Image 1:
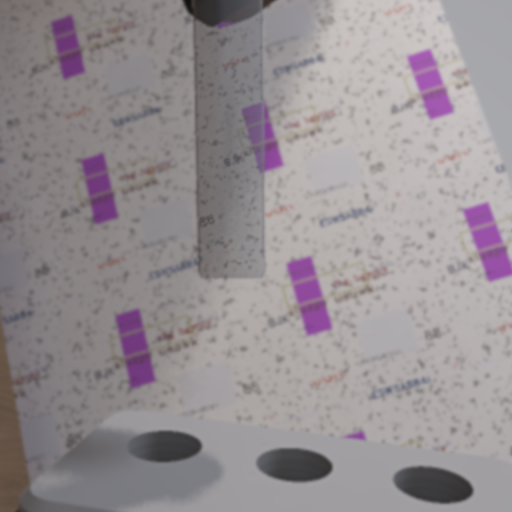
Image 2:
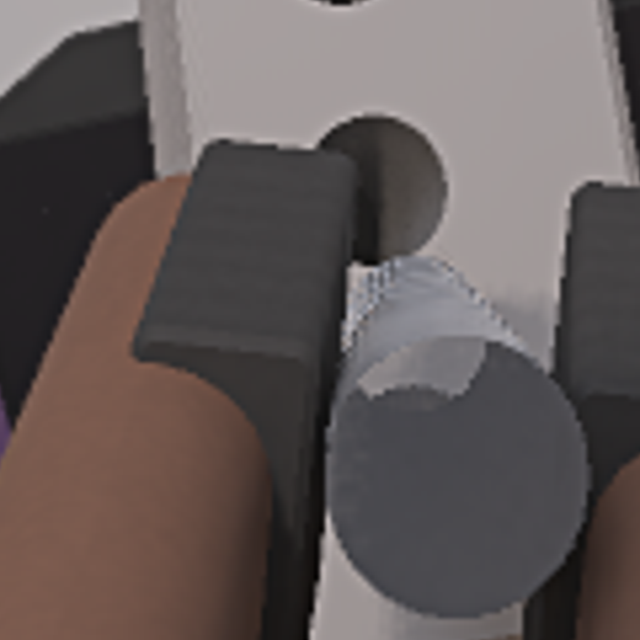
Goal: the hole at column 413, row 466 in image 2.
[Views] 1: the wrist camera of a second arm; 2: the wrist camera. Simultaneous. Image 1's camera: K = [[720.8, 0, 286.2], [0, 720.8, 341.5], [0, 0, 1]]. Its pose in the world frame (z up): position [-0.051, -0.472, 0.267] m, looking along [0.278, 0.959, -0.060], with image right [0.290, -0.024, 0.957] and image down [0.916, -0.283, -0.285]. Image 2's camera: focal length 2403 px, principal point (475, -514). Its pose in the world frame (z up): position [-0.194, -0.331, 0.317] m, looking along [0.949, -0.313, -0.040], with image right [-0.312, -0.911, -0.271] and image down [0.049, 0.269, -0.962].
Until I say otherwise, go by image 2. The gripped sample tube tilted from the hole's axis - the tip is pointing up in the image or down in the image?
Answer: Up

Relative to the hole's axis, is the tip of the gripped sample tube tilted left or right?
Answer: Right

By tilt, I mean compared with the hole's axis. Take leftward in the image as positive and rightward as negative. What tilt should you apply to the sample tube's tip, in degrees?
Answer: 9°

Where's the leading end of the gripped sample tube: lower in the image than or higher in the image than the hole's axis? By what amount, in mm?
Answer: Higher, 8.3 mm

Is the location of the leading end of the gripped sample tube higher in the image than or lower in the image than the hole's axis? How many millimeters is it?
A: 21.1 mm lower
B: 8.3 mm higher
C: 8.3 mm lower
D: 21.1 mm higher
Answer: B
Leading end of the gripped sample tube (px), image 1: (231, 278)
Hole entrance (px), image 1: (164, 445)
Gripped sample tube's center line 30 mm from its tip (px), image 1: (229, 74)
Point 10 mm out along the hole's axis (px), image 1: (165, 386)
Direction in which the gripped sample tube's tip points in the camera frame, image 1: [0.01, 1.00, 0.10]
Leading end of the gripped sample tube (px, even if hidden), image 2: (413, 331)
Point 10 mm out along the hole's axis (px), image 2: (437, 465)
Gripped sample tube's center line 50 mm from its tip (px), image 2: (435, 404)
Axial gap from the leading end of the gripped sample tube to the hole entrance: 27.5 mm
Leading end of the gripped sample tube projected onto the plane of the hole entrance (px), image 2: (352, 353)
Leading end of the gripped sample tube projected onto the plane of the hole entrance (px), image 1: (225, 444)

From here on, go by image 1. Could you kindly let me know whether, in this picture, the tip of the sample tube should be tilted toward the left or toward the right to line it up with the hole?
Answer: The tip should be tilted toward the left.

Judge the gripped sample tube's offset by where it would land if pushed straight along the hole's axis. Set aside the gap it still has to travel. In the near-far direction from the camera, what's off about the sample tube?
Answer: It's too far from the camera.

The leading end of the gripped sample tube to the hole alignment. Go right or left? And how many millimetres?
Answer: Left, 9.7 mm

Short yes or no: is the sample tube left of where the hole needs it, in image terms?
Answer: No
